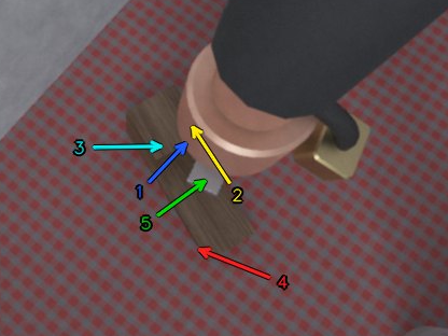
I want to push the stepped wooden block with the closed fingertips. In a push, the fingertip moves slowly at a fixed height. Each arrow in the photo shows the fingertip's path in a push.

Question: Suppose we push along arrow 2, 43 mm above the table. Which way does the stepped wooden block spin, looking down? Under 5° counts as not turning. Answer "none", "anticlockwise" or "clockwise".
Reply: anticlockwise
